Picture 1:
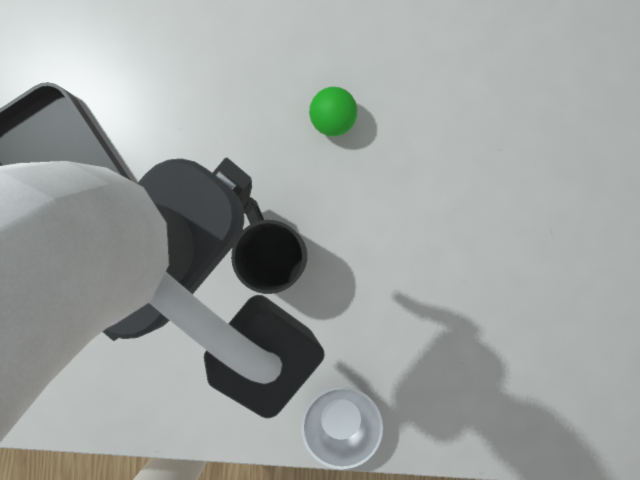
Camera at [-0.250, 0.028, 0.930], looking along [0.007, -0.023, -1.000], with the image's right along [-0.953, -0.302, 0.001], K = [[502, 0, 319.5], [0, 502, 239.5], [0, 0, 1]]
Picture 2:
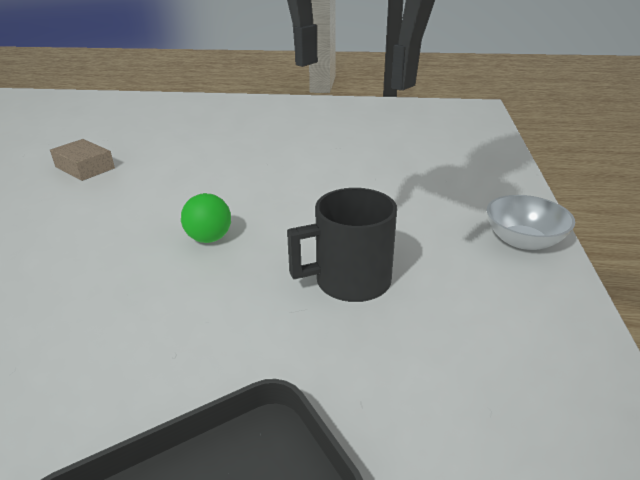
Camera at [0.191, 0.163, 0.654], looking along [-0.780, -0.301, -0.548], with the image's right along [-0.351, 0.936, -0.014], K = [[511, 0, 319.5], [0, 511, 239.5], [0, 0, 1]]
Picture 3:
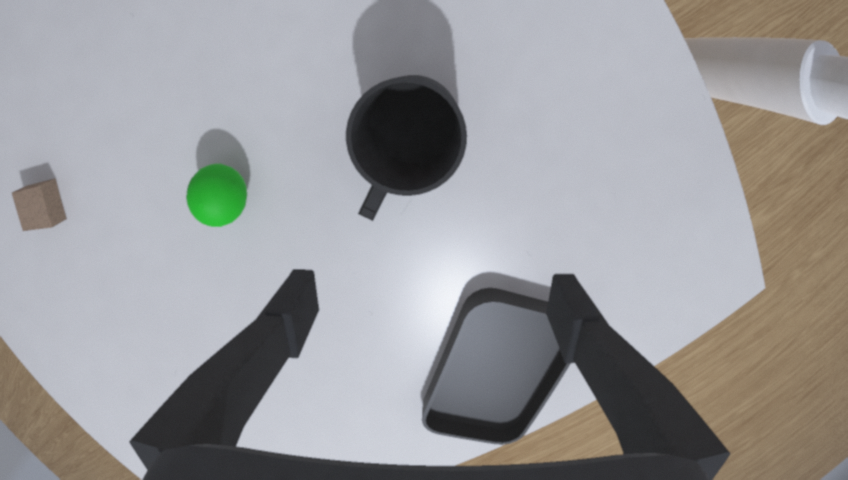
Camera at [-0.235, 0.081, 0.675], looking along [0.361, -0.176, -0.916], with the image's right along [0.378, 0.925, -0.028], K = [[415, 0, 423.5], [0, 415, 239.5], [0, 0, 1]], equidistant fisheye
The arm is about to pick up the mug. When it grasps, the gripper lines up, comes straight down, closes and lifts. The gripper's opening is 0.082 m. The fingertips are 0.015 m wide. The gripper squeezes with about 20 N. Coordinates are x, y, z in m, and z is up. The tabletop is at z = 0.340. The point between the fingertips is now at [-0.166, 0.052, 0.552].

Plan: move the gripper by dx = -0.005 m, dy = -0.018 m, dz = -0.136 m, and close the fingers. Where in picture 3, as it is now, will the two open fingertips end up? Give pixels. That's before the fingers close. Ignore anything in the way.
[344, 187] and [469, 188]

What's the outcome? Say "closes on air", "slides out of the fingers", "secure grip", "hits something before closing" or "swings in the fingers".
slides out of the fingers
